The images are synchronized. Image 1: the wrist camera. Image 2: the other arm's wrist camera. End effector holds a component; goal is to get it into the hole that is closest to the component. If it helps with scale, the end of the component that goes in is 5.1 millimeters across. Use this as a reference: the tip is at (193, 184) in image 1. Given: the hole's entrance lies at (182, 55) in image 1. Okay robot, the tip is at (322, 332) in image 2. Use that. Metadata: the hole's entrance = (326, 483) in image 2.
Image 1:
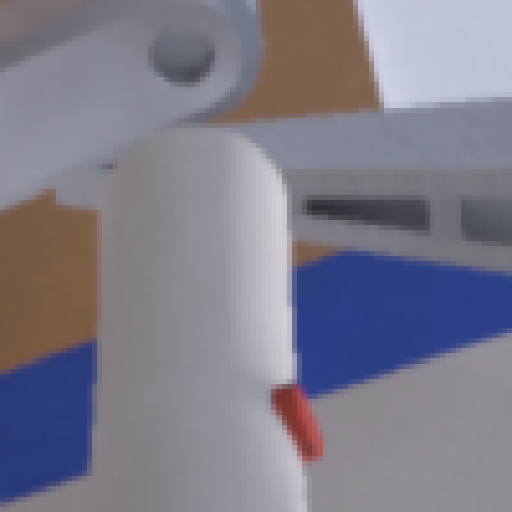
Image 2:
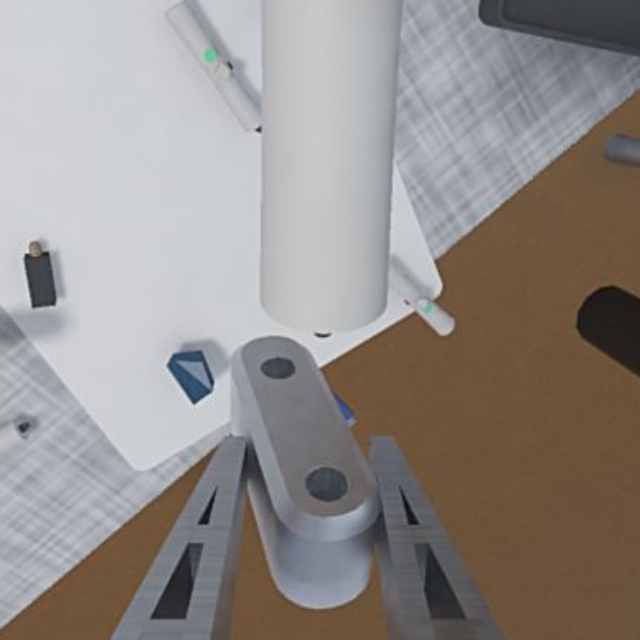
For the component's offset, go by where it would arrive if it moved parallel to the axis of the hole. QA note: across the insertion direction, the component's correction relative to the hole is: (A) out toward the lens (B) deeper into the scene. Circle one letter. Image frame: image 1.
A

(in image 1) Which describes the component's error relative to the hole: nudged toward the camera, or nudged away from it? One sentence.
It's nudged away from the camera.

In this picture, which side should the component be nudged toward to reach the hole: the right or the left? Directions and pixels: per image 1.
It should be nudged toward the left.

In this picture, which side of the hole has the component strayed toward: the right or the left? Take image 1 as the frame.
It has strayed toward the right.

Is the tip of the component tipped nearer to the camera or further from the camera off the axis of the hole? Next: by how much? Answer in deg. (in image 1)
Nearer, 2°

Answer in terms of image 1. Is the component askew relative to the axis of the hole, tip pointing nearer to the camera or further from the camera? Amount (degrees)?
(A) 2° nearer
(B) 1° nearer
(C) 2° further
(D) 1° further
A

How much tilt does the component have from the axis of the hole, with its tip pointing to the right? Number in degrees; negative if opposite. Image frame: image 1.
0

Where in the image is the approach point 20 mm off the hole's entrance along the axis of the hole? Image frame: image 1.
(183, 135)

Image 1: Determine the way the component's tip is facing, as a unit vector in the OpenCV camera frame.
[-0.01, -0.33, 0.94]

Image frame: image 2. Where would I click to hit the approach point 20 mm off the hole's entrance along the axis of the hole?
(337, 366)

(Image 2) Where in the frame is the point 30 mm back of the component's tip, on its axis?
(330, 65)

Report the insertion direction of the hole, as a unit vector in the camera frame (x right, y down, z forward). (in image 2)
[-0.05, 0.88, 0.47]

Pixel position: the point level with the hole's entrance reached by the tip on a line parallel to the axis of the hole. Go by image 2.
(311, 485)

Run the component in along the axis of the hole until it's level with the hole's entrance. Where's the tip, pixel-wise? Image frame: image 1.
(191, 77)

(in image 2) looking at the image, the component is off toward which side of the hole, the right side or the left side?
the left side

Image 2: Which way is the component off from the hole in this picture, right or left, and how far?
Left, 2.1 mm
